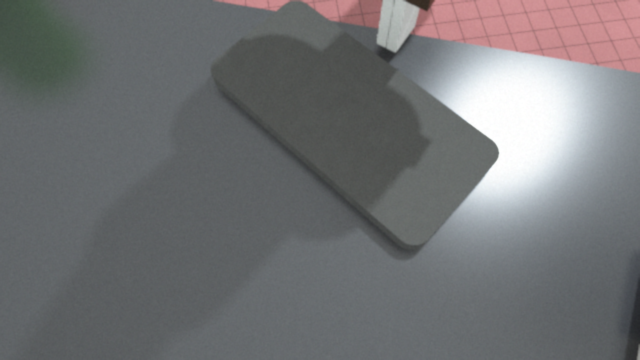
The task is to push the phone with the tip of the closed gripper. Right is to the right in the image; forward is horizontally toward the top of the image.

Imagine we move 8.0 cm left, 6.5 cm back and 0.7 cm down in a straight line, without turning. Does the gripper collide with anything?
Yes.
